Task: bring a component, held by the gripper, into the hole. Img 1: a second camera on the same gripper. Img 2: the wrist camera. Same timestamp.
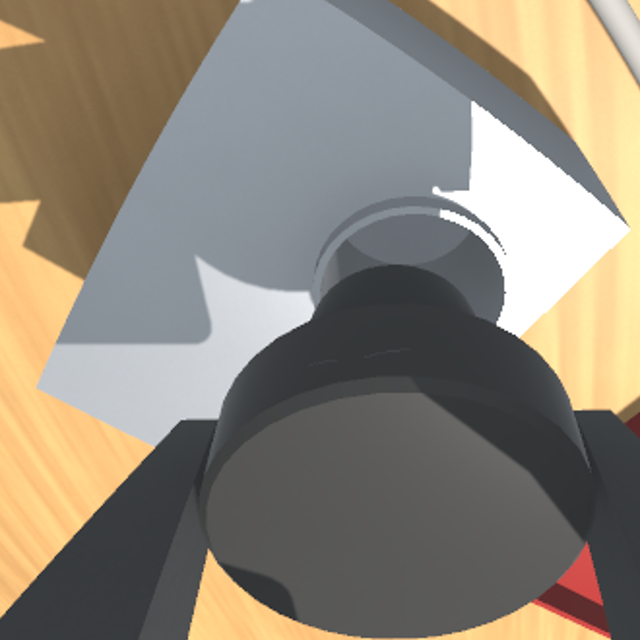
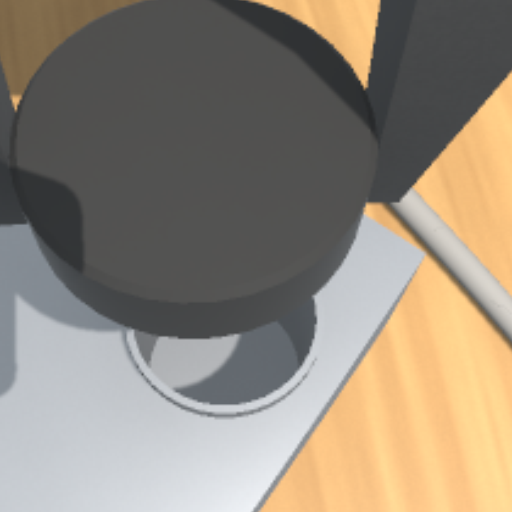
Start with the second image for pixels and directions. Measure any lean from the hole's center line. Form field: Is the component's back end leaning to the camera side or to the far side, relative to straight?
The back end leans 2.1° to the far side.

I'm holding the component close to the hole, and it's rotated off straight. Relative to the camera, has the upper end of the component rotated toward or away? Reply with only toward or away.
away

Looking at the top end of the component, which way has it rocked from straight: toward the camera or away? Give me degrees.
Away from the camera, 2.1°

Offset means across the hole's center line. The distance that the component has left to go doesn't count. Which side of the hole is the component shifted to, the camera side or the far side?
The far side, 3.7 mm.

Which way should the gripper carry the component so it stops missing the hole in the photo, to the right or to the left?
It should carry it to the right.

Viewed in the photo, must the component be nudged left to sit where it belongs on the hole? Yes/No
No
